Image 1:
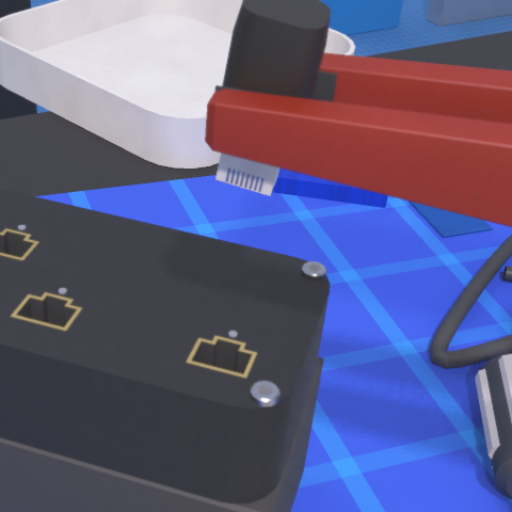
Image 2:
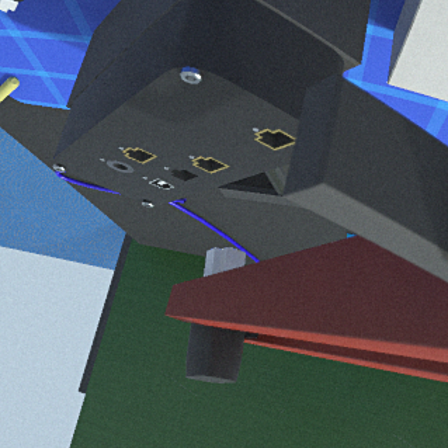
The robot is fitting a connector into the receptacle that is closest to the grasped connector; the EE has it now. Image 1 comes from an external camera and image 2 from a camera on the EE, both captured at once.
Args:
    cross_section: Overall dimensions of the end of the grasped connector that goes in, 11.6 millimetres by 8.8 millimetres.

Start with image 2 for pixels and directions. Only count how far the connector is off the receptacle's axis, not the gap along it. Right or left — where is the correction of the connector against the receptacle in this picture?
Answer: Right
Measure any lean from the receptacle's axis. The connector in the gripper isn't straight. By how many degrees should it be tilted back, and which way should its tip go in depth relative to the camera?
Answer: 4.0°, tip toward the camera
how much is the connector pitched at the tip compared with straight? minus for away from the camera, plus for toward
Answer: -4.0°
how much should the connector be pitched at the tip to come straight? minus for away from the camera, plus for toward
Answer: +4.0°
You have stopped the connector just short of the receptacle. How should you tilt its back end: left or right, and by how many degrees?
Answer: Left, 8.2°
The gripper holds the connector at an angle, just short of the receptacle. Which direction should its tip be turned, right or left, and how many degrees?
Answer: Right, 8.2 degrees
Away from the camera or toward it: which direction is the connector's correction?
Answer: Away from the camera.
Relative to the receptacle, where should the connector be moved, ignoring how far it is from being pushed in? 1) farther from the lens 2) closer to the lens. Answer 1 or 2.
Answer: 1
